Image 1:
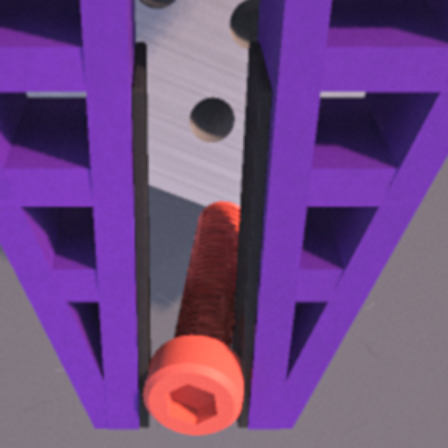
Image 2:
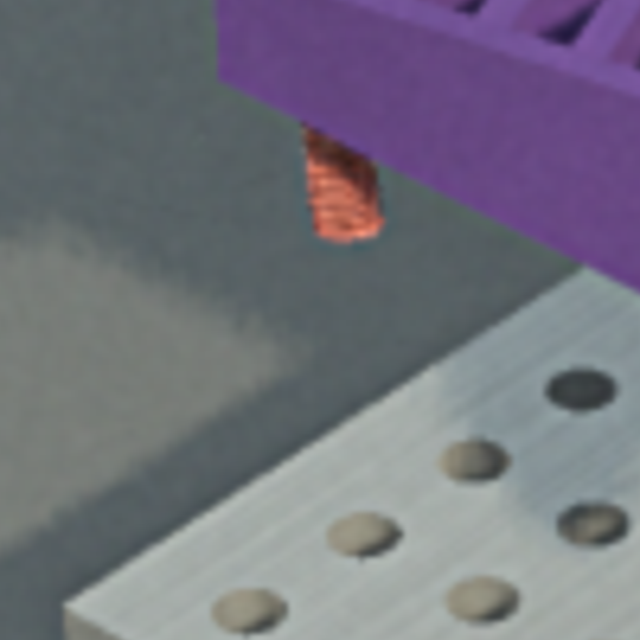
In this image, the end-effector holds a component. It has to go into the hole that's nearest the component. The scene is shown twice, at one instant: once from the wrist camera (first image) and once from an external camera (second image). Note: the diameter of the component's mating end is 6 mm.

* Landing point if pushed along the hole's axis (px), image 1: x=212, y=120
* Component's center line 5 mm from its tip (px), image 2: x=342, y=170

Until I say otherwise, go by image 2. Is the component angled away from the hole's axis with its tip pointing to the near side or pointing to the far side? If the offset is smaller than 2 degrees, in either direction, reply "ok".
Near side

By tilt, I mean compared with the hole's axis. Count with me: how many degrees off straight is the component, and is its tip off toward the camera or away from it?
10 degrees, toward the camera.
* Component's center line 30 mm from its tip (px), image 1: x=192, y=399
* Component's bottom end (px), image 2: x=348, y=225
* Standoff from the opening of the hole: 32.1 mm
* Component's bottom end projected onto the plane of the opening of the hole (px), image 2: x=362, y=535
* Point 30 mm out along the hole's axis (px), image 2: x=350, y=246
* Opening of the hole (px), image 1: x=212, y=120
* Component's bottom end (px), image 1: x=223, y=222
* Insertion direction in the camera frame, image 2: [0.02, 0.85, 0.53]
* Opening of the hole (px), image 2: x=363, y=535

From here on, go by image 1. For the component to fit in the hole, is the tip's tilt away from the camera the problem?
No

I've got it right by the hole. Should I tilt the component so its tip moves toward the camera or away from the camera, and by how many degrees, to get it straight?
Tip away from the camera, 6°

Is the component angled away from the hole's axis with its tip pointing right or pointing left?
Right

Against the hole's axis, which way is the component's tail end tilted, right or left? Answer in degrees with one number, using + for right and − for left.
-9
